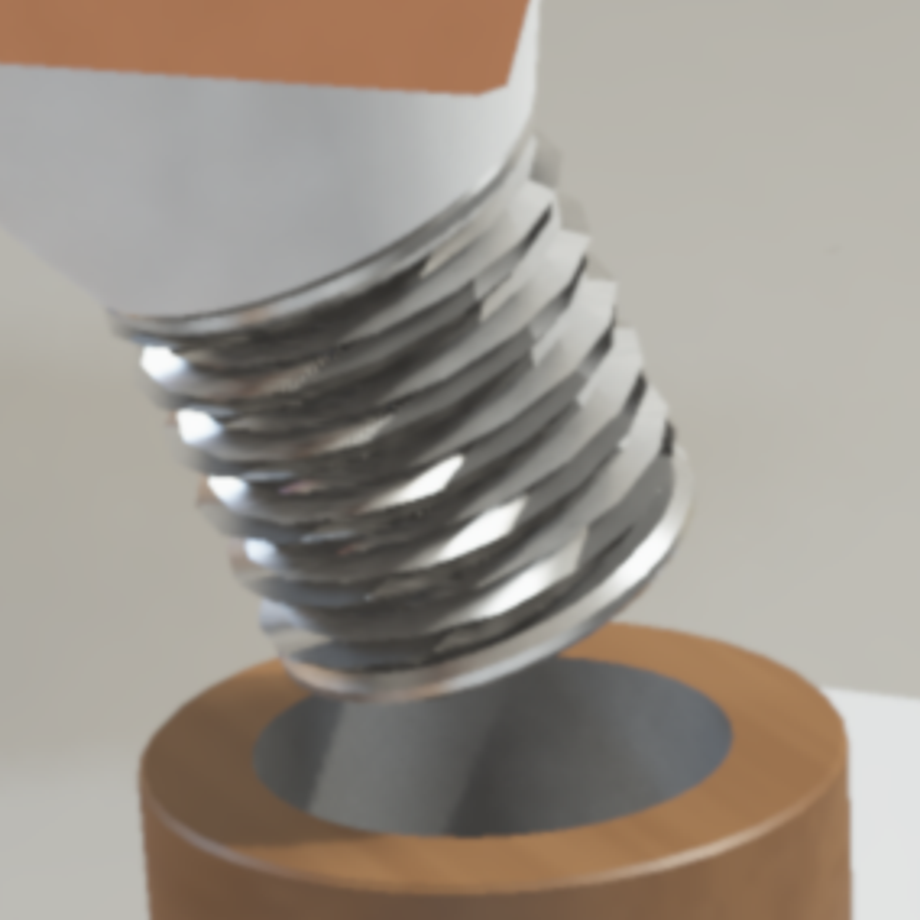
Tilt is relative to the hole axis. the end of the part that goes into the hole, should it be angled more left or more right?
left
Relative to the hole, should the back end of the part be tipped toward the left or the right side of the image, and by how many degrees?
Toward the right side, 20 degrees
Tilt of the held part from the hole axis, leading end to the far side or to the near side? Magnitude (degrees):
8 deg to the far side
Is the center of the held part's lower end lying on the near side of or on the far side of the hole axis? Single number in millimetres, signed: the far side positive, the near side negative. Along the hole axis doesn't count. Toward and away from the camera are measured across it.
-2
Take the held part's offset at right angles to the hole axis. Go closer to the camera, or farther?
Farther.
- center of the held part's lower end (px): (490, 577)
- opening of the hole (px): (492, 742)
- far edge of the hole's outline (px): (487, 655)
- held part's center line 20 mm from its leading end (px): (349, 274)
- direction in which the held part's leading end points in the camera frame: [0.39, 0.79, 0.48]
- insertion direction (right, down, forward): [0.06, 0.92, 0.39]
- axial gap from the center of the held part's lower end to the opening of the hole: 11 mm
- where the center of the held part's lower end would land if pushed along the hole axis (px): (499, 752)
